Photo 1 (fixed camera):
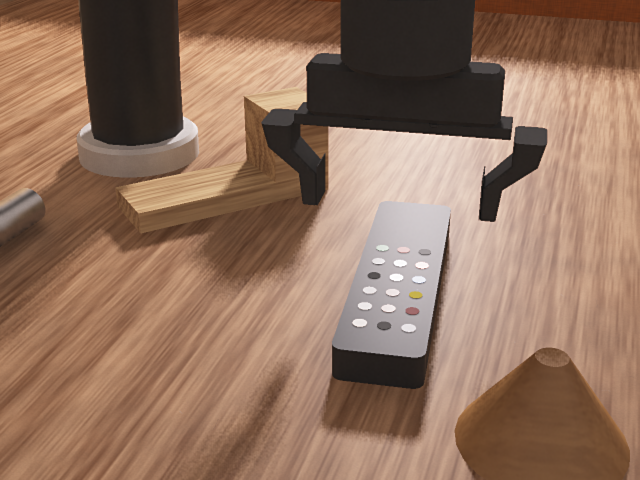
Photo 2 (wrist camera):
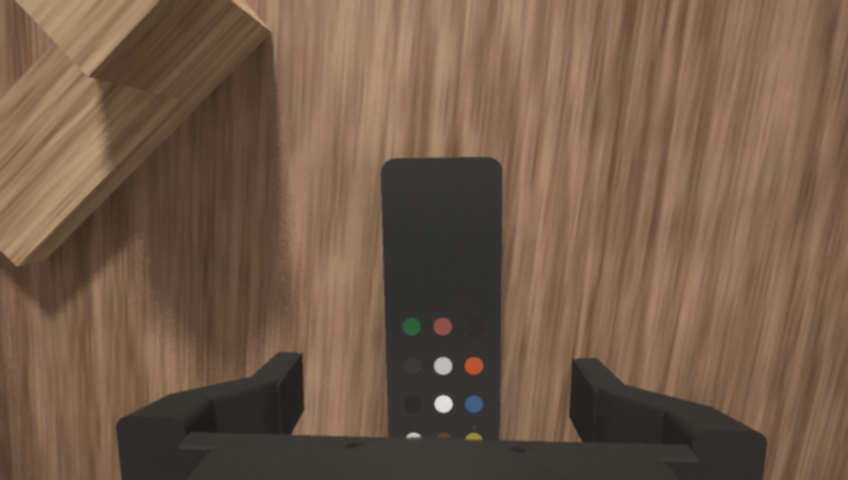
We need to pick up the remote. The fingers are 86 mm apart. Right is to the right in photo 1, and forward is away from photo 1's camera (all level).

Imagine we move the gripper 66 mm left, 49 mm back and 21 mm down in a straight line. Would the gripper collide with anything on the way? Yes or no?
No
